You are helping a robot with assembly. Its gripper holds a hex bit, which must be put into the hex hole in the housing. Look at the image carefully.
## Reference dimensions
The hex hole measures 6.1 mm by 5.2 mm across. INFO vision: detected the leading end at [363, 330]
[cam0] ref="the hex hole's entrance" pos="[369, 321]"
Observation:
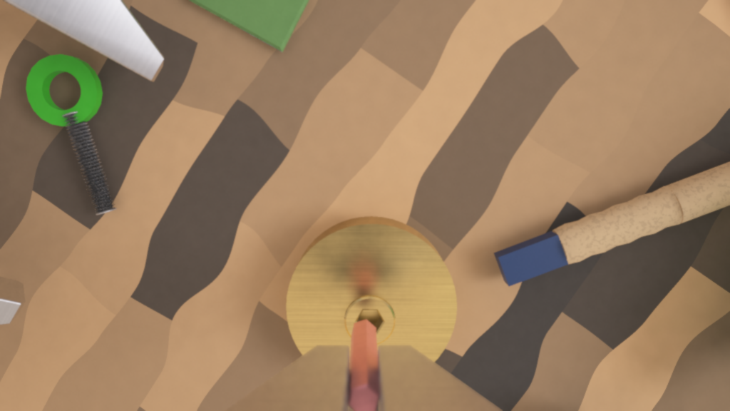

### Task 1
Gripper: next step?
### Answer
Roll the hex bit 18° clockwise, as seen from its tail end. Shift the hex bit 1.4 mm to the right and 2.1 mm further from the camera. Then slide it straight in.
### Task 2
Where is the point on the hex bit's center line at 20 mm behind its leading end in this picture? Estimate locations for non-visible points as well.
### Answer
[363, 371]
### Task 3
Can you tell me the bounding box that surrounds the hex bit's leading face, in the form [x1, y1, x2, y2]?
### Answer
[351, 319, 375, 342]
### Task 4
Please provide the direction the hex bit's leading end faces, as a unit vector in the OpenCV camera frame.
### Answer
[0.00, -0.12, 0.99]
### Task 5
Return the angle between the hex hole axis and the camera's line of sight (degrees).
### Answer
20
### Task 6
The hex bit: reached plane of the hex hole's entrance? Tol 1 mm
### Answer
no
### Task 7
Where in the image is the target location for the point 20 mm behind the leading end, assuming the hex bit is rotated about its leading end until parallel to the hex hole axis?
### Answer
[363, 372]
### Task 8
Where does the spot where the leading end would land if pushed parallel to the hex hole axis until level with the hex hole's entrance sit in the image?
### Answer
[363, 312]
